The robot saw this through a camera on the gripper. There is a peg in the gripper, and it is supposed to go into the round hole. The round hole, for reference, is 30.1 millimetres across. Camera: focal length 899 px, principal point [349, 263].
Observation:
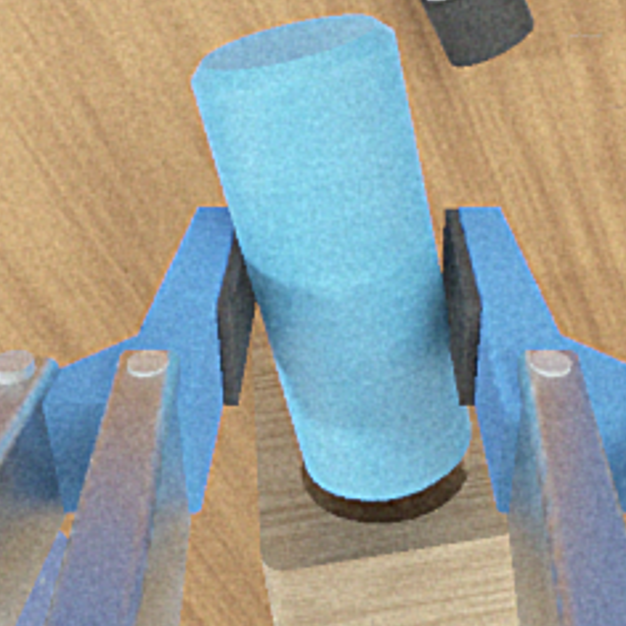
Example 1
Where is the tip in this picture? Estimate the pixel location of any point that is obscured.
[389, 449]
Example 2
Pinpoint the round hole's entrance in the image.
[384, 462]
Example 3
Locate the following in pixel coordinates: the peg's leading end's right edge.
[460, 436]
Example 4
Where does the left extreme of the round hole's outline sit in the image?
[301, 471]
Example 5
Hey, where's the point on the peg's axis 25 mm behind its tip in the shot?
[358, 324]
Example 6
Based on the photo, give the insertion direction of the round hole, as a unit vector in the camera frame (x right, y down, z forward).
[0.10, 0.88, 0.46]
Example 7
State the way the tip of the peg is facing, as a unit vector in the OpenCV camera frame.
[0.21, 0.88, 0.43]
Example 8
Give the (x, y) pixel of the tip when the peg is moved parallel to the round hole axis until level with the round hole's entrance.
[393, 484]
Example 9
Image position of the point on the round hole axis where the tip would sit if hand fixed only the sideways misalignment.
[381, 429]
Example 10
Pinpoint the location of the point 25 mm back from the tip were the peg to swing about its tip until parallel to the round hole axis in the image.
[376, 324]
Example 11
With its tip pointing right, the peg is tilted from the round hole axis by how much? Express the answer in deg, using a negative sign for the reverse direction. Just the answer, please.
+7
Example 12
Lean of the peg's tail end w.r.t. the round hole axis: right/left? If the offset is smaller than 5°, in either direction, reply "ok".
Left
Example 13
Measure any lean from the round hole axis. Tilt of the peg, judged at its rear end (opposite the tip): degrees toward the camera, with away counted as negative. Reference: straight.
-2°
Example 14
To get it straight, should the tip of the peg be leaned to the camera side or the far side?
Lean it 2° to the far side.
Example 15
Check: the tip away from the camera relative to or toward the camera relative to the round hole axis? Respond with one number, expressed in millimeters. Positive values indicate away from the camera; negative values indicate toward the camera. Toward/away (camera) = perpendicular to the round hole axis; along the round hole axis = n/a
-5.7
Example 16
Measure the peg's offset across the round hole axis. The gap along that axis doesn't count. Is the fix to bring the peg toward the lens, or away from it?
Away from the lens, 5.7 mm.
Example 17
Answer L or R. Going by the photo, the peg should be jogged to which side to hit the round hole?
L
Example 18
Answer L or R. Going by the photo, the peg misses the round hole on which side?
R
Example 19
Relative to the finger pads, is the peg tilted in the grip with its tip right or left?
Right
